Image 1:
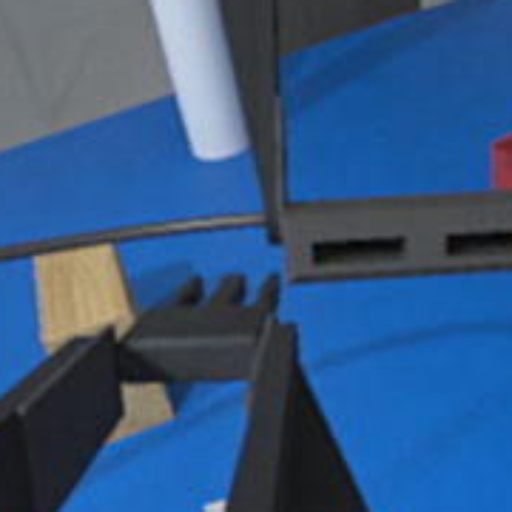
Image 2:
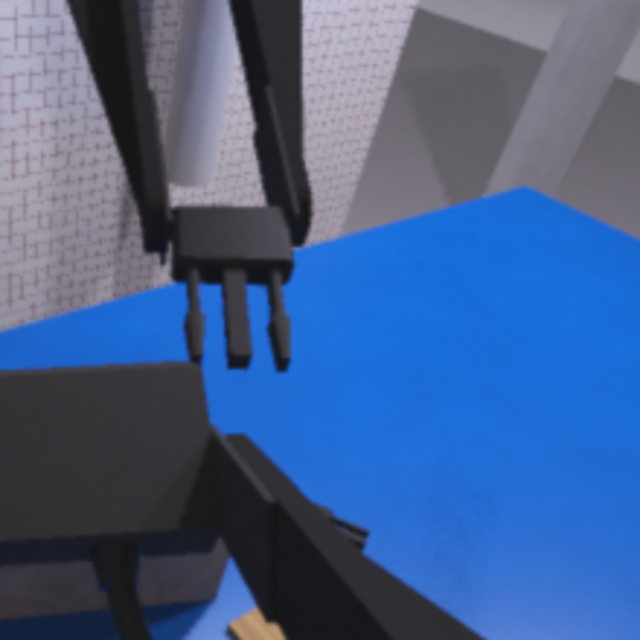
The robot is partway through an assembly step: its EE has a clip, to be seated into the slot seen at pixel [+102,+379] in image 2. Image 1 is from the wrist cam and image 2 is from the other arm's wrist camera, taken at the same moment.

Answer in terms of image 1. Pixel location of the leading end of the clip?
(237, 284)

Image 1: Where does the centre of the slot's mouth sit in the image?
(359, 251)

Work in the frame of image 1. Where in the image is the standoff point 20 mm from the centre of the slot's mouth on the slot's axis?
(364, 271)

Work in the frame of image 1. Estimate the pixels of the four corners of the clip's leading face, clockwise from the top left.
(192, 274), (279, 271), (281, 293), (195, 296)

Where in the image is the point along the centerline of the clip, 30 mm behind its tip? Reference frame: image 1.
(198, 345)

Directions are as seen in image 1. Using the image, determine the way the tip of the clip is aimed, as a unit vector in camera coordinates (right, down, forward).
[0.02, -0.31, 0.95]

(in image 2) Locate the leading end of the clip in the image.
(240, 364)

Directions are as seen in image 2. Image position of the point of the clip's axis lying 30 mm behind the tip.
(229, 240)

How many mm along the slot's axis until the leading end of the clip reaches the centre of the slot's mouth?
4 mm

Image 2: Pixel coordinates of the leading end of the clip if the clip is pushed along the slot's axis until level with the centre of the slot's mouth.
(243, 383)

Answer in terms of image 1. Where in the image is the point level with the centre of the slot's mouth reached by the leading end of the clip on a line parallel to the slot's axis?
(239, 279)

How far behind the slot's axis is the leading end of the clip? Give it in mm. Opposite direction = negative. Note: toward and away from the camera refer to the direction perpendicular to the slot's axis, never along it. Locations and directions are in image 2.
+8

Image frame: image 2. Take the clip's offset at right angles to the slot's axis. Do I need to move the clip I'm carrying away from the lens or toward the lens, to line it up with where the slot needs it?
I need to move it toward the lens.

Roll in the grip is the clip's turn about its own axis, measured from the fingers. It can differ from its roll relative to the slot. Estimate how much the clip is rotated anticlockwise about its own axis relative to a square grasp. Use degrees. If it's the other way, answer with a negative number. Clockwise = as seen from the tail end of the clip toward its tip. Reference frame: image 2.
0

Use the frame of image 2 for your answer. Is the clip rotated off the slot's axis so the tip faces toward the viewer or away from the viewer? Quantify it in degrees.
toward, 7 deg

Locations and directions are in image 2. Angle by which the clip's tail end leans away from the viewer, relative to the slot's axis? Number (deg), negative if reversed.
+7

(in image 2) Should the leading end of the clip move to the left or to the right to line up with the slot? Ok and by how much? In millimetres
left, 24 mm

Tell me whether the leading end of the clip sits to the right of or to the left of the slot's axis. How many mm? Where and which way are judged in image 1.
left, 24 mm

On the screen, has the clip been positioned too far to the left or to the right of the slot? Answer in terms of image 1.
It has been positioned too far to the left.
